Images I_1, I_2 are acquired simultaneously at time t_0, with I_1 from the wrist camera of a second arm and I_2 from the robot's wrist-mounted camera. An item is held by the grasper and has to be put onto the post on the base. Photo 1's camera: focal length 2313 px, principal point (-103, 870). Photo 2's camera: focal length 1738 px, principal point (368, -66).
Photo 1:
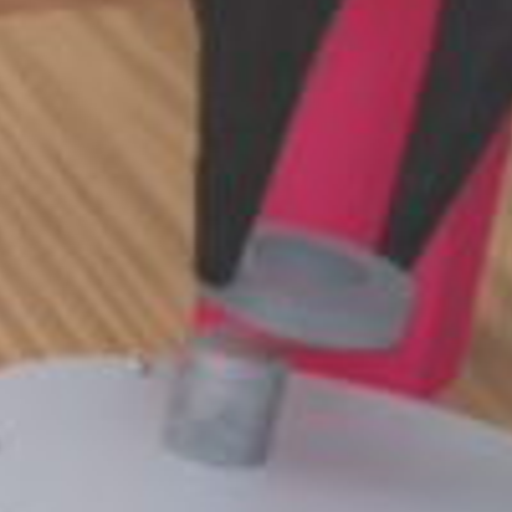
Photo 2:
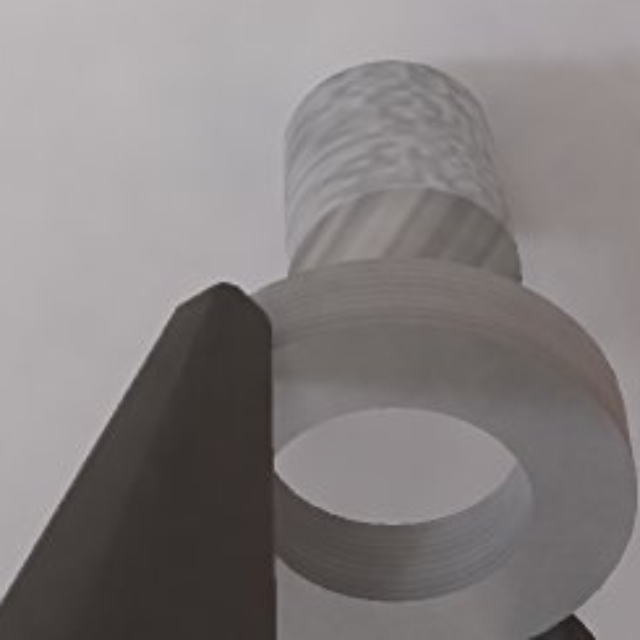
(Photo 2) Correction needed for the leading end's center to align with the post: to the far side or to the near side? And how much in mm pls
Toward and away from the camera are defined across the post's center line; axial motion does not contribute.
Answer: 6.4 mm to the near side
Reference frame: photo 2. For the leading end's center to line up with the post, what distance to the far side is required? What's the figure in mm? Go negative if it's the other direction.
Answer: -6.4
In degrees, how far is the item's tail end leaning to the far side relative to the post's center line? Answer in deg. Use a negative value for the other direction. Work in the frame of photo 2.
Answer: 3
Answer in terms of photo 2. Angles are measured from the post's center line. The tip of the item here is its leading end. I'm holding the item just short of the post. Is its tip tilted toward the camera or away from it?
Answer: Toward the camera.
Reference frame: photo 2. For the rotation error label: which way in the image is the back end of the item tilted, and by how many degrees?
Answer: Left, 4°
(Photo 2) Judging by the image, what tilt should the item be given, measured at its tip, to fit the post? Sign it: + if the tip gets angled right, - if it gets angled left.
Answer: -4°
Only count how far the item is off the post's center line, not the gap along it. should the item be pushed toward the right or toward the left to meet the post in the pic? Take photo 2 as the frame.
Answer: toward the right
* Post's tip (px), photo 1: (238, 342)
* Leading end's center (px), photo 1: (296, 304)
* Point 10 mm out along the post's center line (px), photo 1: (254, 274)
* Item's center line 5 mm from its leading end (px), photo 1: (306, 271)
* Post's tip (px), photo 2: (404, 284)
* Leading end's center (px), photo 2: (393, 433)
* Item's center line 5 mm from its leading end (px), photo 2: (394, 492)
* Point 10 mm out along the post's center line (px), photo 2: (417, 385)
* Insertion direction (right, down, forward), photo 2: [-0.06, -0.45, 0.89]
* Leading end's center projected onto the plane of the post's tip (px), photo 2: (386, 360)
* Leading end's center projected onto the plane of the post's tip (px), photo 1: (284, 352)
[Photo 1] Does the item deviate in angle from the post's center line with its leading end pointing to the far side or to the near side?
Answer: Far side
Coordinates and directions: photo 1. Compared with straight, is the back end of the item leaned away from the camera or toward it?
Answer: Toward the camera
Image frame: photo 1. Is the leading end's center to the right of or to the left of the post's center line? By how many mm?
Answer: 6.7 mm right
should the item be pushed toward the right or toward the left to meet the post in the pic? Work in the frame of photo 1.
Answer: toward the left
